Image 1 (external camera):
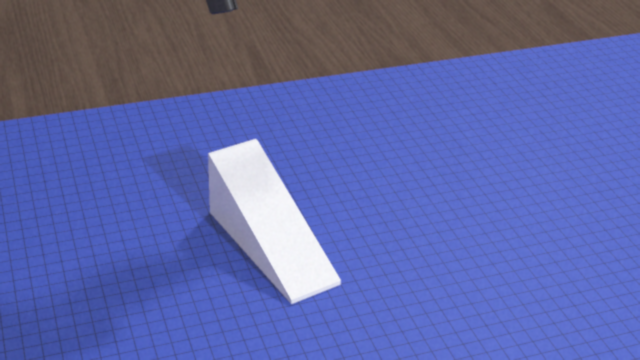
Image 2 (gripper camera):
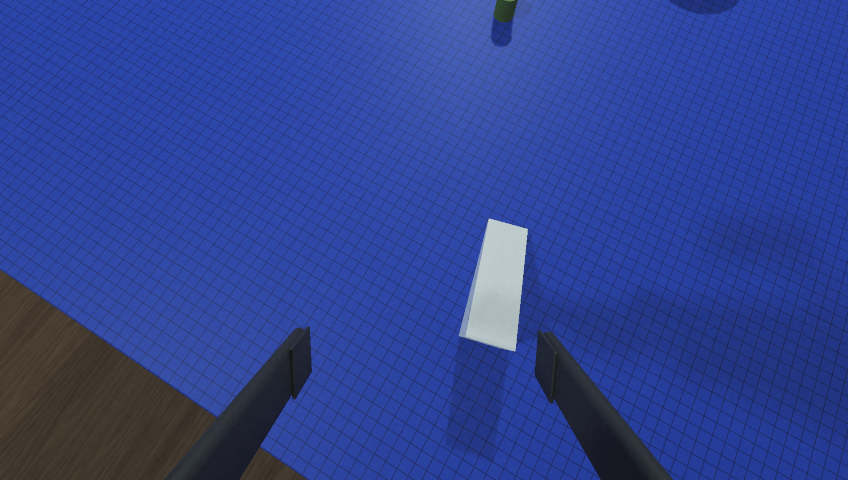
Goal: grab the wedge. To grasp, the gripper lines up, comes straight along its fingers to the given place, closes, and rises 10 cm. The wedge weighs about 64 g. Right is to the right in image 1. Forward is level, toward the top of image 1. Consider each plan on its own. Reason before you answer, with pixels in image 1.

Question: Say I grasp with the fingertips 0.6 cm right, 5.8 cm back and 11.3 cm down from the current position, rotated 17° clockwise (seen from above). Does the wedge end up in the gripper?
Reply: Open fingertips: (221, 230) and (349, 188)
Their height above the table: 1.8 cm
Way in: clear.
The fingers overlap it by 2.2 cm from their tips.
Width at the pads: 3.1 cm
Once gripped, the pads press on it head-on.
Weight: about 64 g
Center of mass: (260, 214)
The pads can hold that.
Answer: Yes

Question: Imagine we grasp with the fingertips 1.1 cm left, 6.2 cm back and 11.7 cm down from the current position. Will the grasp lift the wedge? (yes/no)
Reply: Open fingertips: (202, 250) and (307, 186)
Their height above the table: 1.4 cm
Way in: clear.
The fingers overlap it by 3.4 cm from their tips.
Width at the pads: 3.7 cm
Once gripped, the pads press on it head-on.
Weight: about 64 g
Center of mass: (260, 214)
The pads can hold that.
Answer: yes

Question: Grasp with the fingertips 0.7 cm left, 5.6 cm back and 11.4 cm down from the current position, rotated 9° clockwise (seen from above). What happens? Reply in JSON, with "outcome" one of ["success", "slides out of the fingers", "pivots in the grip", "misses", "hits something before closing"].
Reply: Open fingertips: (202, 234) and (321, 182)
Their height above the table: 1.7 cm
Way in: clear.
The fingers overlap it by 3.0 cm from their tips.
Width at the pads: 3.3 cm
Once gripped, the pads press on it head-on.
Weight: about 64 g
Center of mass: (260, 214)
The pads can hold that.
Answer: {"outcome": "success"}

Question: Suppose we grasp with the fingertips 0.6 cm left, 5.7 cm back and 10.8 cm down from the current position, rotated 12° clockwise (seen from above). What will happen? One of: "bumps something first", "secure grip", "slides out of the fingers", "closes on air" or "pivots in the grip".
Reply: Open fingertips: (202, 224) and (326, 177)
Their height above the table: 2.3 cm
Way in: clear.
The fingers overlap it by 2.0 cm from their tips.
Width at the pads: 3.2 cm
Once gripped, the pads press on it head-on.
Weight: about 64 g
Center of mass: (260, 214)
The pads can hold that.
Answer: secure grip

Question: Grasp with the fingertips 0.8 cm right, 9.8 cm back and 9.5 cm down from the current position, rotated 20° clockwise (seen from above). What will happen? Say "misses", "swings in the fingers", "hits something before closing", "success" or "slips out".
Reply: Open fingertips: (216, 247) and (357, 205)
Their height above the table: 3.7 cm
Way in: clear.
Between the pads: nothing. They close 2.1 cm to the side of it.
Answer: misses

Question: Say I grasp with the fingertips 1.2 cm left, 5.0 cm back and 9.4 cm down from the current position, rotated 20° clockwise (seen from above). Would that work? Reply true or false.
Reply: Open fingertips: (186, 192) and (321, 155)
Their height above the table: 3.7 cm
Way in: clear.
The fingers overlap it by 0.6 cm from their tips.
Width at the pads: 3.2 cm
Once gripped, the pads press on it head-on.
Weight: about 64 g
Center of mass: (260, 214)
The pads can hold that.
Answer: true
